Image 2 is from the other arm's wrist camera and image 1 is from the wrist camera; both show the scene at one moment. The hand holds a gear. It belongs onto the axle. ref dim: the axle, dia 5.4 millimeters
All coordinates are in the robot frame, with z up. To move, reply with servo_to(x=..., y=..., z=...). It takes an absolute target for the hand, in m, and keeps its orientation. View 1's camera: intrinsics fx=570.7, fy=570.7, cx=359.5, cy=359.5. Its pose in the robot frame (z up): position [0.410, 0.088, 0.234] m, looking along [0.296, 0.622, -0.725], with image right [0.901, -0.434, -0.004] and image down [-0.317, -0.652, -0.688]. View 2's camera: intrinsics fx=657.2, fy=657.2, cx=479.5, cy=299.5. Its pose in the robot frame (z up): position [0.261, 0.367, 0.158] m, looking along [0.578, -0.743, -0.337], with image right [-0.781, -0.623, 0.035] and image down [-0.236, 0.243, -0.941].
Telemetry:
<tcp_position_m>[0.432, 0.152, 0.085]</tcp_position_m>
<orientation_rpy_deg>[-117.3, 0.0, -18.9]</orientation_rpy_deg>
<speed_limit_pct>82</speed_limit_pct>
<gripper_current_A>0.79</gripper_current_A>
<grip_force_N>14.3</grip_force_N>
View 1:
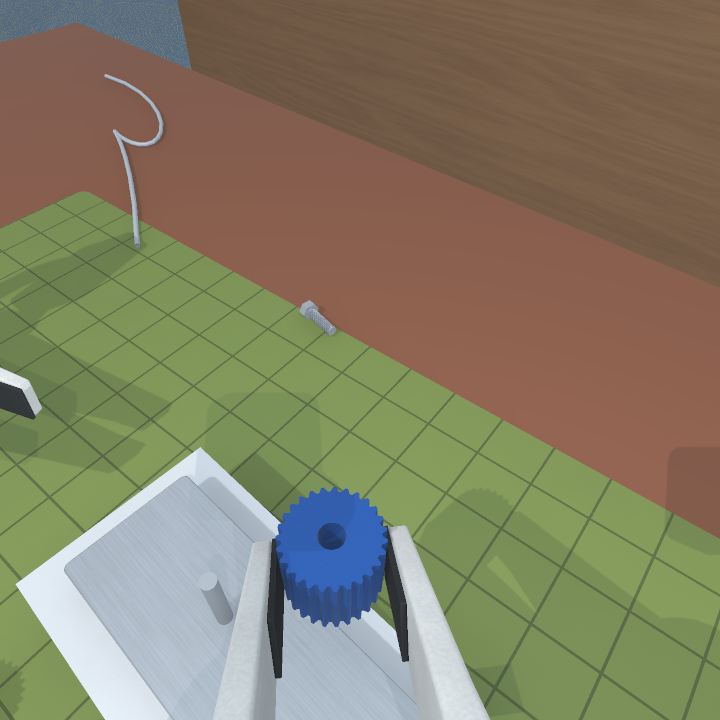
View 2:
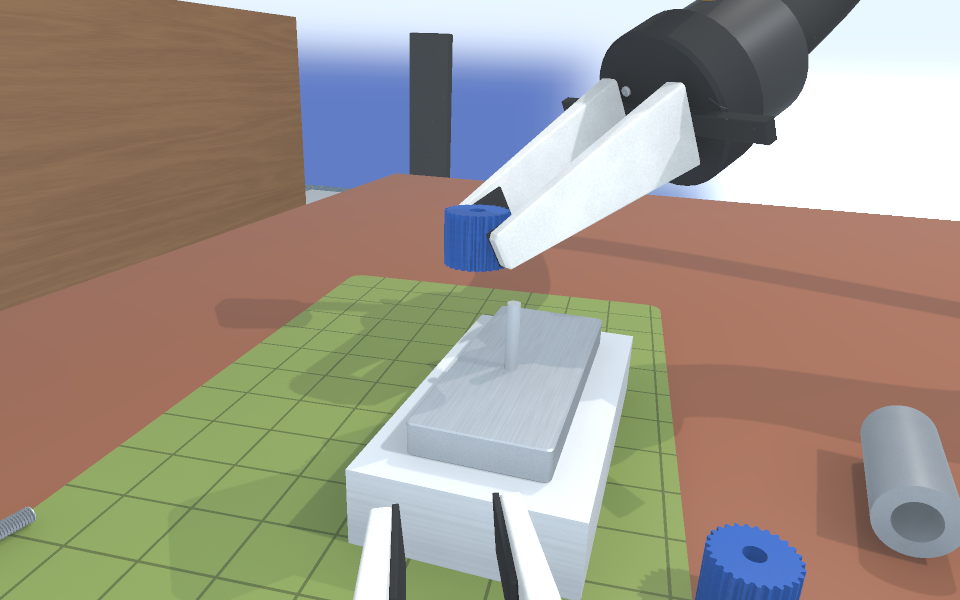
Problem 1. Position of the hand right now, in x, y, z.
[0.432, 0.152, 0.085]
